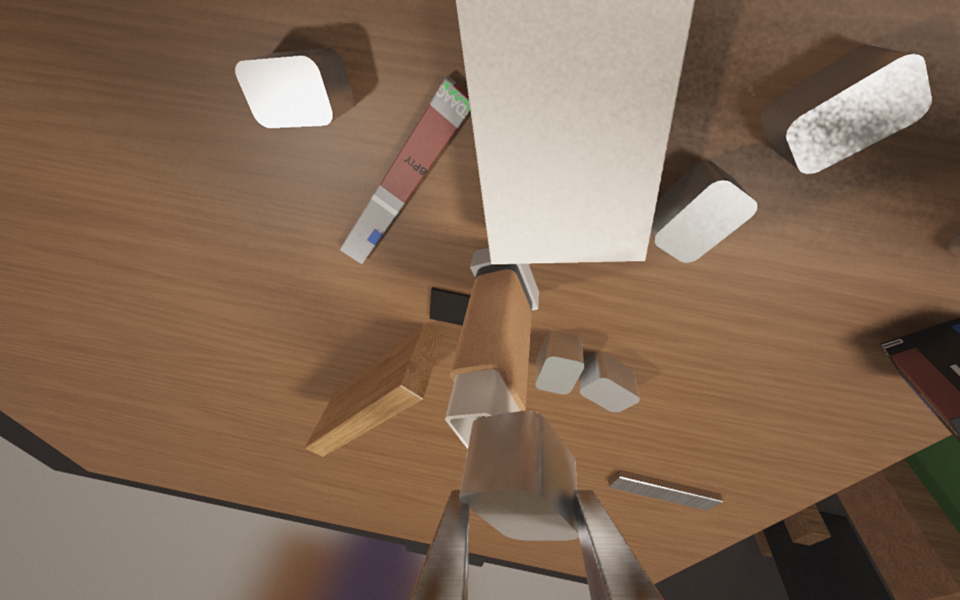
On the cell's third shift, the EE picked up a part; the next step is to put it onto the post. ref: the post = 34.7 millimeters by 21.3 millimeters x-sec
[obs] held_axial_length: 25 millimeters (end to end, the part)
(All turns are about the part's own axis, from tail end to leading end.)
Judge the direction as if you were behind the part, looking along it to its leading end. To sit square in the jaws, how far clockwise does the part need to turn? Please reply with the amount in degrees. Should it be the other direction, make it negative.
29
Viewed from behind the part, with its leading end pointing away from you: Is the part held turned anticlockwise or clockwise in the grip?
anticlockwise
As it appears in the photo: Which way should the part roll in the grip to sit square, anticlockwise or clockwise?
clockwise
